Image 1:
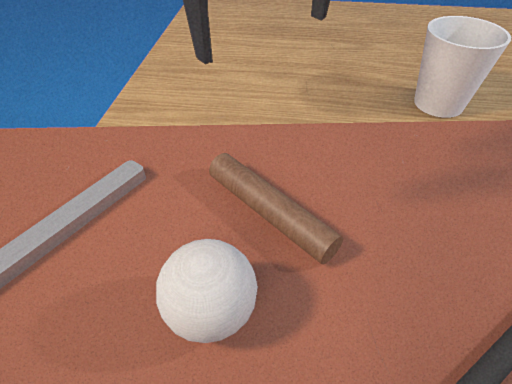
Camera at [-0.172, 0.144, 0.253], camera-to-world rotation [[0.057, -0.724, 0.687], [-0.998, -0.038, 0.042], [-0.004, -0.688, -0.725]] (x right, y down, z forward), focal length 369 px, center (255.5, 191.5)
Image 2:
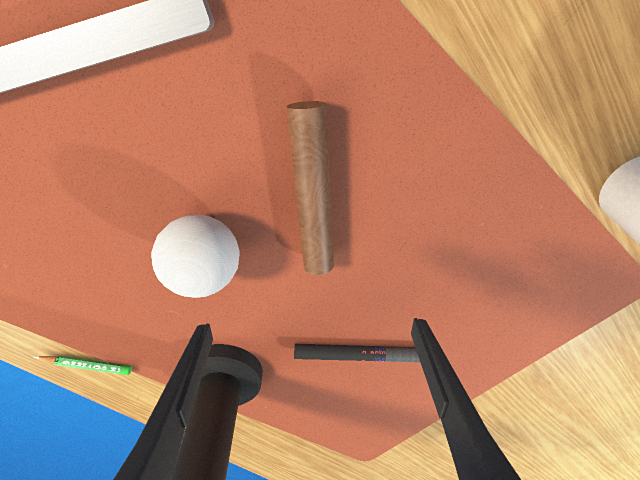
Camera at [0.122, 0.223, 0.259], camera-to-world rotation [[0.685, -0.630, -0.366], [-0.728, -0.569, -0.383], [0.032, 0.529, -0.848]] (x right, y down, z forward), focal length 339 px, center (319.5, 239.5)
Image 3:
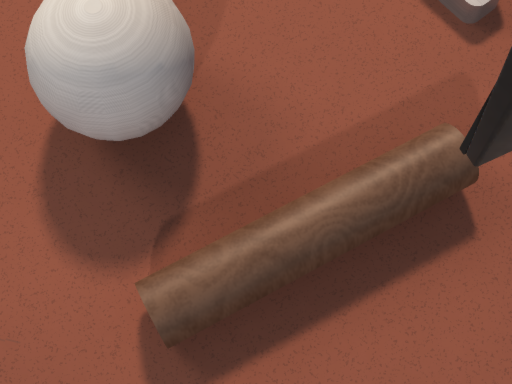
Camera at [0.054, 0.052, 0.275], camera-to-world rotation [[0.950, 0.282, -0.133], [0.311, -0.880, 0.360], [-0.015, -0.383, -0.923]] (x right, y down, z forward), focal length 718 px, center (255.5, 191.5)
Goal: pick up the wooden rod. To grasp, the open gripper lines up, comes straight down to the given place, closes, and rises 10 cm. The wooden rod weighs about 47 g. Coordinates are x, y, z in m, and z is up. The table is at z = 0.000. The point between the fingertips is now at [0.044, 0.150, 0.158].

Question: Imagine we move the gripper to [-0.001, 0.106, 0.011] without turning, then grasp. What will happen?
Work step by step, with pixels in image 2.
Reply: Open fingertips: [264, 254] and [359, 252]
Their height above the table: 0.011 m
Way in: clear.
The fingers overlap it by 0.017 m from their tips.
Width at the pads: 0.026 m
Once gripped, the pads press on it head-on.
Weight: about 47 g
Center of mass: [313, 196], 0.057 m horizontally from the middle of where it's gripped
The pads can hold that.
Answer: It's held firmly, and lifts cleanly.
